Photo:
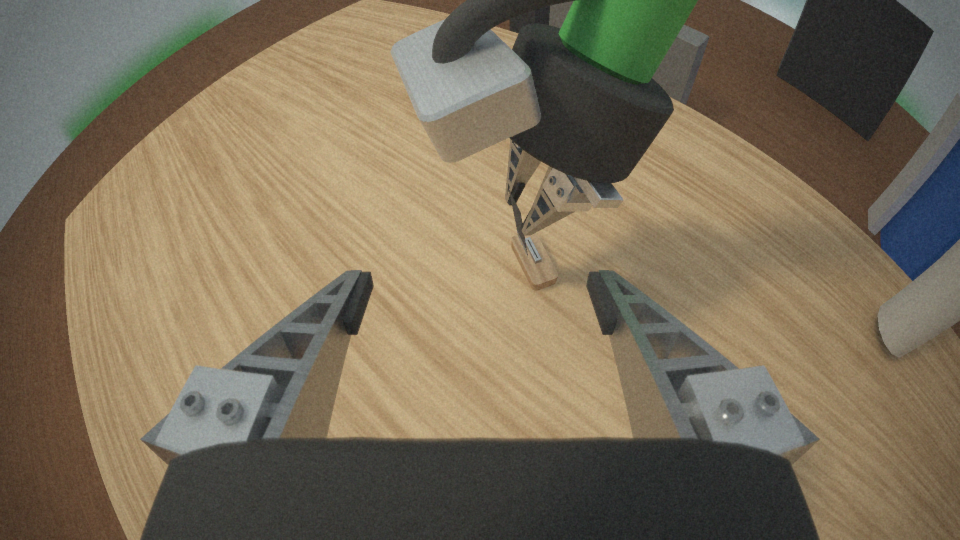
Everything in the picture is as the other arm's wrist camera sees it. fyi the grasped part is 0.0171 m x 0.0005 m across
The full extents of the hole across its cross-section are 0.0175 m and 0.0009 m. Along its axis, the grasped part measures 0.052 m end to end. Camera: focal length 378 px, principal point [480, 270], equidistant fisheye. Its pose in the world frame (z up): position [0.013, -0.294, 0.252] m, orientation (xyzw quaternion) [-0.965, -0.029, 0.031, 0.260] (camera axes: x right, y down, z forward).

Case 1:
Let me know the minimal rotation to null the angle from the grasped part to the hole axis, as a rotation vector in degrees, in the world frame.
[-4, 8, 0]

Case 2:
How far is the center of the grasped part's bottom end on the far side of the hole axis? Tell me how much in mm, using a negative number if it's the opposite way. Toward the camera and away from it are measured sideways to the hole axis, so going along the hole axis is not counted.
-19

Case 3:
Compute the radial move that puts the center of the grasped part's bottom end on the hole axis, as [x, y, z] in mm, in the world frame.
[8.6, 18.3, 0.0]

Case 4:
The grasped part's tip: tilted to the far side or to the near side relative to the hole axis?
Far side

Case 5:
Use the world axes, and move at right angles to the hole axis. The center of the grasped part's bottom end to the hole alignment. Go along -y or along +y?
+y

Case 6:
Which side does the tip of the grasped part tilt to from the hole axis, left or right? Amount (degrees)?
7 degrees right

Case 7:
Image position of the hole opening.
[532, 248]

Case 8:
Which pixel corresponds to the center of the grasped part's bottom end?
[523, 247]

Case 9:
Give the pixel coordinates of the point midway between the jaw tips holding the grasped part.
[517, 216]

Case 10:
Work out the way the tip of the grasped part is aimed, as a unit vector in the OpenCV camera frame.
[0.19, 0.44, 0.88]

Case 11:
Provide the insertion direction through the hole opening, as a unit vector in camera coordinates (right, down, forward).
[0.04, 0.50, 0.86]

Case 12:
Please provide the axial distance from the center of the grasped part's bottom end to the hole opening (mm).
29

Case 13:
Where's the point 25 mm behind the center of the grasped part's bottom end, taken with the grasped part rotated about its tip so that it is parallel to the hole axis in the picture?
[525, 224]

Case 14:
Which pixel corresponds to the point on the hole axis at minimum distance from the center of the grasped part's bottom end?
[535, 225]

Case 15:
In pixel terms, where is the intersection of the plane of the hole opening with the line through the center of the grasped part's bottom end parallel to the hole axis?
[521, 269]

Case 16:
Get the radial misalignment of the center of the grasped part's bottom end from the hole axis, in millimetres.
20
